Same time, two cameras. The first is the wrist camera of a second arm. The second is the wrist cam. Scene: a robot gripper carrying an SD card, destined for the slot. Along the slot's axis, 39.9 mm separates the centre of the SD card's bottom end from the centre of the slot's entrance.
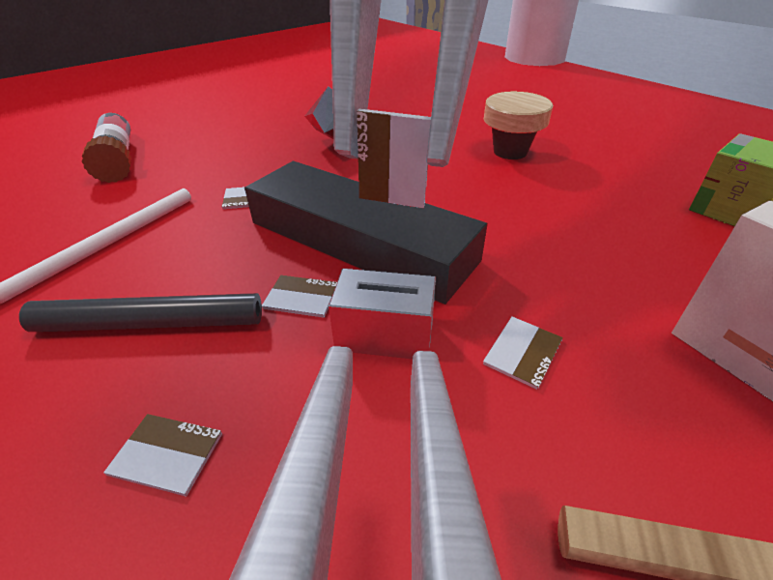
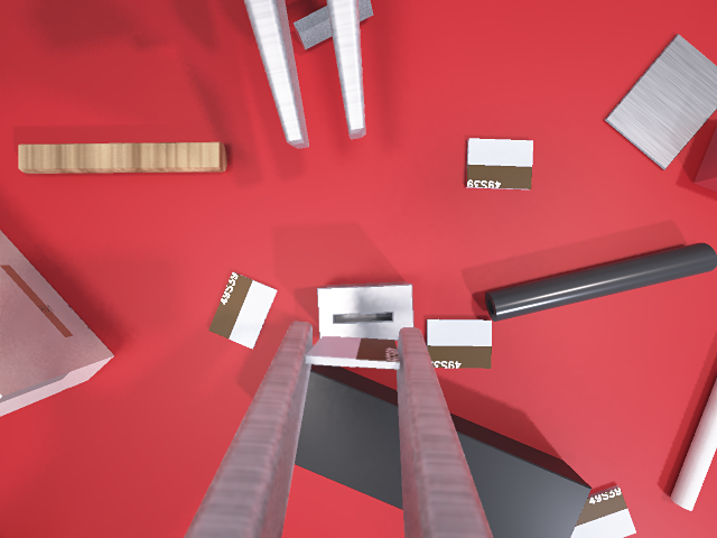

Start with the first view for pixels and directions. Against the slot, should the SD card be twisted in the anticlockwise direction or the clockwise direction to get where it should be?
anticlockwise
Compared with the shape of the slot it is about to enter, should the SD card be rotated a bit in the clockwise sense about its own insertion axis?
No
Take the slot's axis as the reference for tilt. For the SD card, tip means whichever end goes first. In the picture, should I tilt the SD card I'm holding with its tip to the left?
No
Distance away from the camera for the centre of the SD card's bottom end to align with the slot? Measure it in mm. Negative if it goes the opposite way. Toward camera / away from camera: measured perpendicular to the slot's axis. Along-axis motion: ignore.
-1.9
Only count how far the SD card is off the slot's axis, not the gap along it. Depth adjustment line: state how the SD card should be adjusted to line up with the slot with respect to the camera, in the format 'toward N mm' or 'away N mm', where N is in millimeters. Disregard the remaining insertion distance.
toward 1.9 mm
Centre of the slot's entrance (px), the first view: [387, 287]
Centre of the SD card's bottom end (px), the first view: [391, 202]
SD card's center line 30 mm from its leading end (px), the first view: [394, 120]
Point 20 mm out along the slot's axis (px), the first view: [386, 249]
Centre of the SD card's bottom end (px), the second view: [358, 340]
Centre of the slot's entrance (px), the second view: [363, 318]
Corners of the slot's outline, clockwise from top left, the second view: [333, 315], [392, 312], [392, 320], [334, 323]
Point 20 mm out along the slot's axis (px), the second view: [363, 324]
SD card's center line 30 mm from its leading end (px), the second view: [352, 361]
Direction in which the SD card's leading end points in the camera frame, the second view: [0.05, 0.01, 1.00]
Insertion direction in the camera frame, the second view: [0.01, -0.01, 1.00]
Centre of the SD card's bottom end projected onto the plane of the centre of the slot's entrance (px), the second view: [359, 323]
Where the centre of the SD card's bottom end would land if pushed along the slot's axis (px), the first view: [392, 284]
